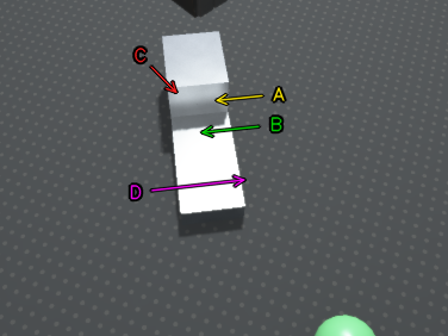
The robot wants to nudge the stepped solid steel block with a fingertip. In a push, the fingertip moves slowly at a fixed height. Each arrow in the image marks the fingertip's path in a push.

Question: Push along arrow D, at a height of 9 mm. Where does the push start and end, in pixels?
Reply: From (151, 190) to (243, 180)

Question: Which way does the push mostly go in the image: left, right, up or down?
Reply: right

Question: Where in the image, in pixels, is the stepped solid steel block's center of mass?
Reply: (199, 110)

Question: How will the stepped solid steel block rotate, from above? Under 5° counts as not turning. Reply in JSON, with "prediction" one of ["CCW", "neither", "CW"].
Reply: {"prediction": "CCW"}
